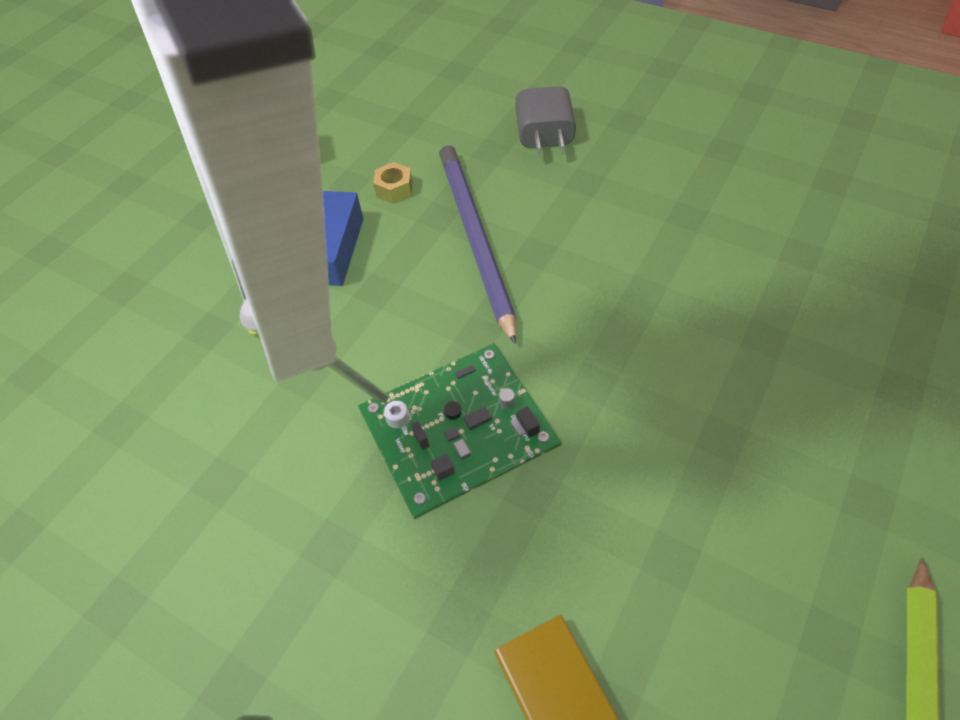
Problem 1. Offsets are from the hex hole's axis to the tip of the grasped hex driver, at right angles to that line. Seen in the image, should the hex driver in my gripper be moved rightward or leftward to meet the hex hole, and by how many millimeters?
Rightward, 3.2 mm

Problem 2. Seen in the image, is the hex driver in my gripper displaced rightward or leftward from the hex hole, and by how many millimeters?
Leftward, 3.2 mm

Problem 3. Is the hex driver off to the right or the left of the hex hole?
It's off to the left.

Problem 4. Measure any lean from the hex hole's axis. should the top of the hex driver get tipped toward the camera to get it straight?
no

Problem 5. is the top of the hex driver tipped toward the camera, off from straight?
yes

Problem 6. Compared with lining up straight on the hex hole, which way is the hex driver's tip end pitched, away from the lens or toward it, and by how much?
Away from the lens, 6°

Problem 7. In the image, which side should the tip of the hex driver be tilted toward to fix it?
Left

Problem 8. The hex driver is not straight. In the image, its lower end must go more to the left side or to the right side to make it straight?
left
